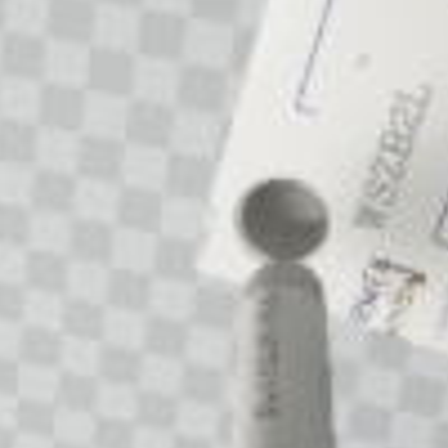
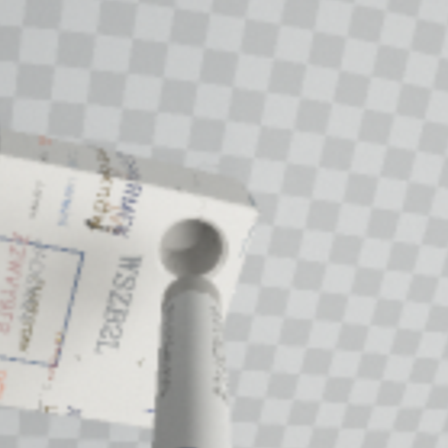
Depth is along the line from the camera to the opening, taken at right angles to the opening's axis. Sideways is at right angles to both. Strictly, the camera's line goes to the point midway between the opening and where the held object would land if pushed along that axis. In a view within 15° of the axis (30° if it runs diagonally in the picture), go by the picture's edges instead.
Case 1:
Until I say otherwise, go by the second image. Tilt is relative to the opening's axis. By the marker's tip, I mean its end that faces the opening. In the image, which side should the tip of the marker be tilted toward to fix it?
Left
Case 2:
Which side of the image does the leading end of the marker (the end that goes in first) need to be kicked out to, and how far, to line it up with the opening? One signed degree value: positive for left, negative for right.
9°
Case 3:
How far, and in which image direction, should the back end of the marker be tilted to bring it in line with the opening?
9° to the right
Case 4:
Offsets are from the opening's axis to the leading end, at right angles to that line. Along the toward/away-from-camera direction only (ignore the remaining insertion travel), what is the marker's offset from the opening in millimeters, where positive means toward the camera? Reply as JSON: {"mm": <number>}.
{"mm": 3}
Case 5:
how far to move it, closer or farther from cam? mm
farther, 3 mm
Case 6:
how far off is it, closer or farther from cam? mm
closer, 3 mm
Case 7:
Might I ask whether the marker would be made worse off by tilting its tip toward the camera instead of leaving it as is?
No
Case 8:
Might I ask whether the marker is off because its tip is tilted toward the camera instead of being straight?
No
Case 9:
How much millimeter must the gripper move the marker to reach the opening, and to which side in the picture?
5 mm to the right
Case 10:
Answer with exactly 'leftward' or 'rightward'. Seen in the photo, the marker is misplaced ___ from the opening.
leftward
